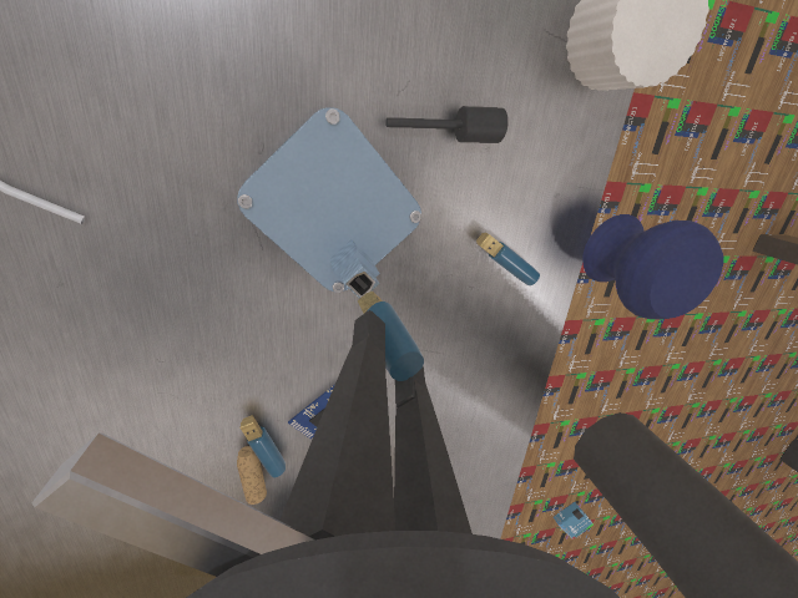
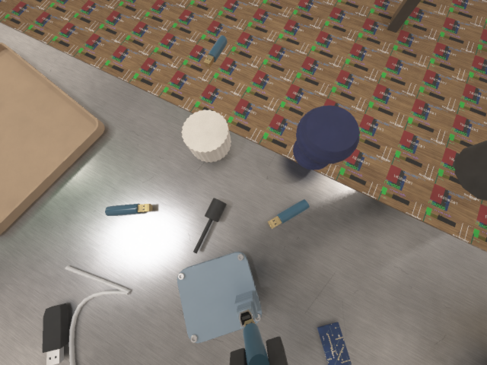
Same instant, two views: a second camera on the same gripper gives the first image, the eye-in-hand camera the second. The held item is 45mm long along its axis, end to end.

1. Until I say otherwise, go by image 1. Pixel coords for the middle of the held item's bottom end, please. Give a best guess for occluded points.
(369, 300)
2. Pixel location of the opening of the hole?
(361, 284)
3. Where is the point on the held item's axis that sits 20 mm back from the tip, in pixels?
(384, 325)
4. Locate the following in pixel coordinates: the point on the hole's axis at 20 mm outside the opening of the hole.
(370, 303)
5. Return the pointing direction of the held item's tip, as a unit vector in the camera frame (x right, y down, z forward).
[-0.33, -0.48, 0.81]
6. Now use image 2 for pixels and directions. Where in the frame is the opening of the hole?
(246, 317)
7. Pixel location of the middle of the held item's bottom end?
(249, 325)
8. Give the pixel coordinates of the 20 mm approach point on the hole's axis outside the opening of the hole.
(245, 332)
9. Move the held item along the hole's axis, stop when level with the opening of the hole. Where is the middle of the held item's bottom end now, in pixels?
(249, 317)
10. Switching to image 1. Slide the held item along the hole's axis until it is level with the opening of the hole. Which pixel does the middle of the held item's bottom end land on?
(364, 289)
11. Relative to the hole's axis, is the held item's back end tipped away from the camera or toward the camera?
away
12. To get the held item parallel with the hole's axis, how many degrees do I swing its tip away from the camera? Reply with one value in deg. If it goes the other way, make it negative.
5.7
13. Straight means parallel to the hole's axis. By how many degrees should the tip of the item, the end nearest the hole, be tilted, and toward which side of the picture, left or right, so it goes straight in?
2.8° to the right
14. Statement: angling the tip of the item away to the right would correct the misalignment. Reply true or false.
true
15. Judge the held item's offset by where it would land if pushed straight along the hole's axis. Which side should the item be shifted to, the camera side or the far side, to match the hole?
The camera side, 2.9 mm.
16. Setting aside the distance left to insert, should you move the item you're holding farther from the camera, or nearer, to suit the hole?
Nearer
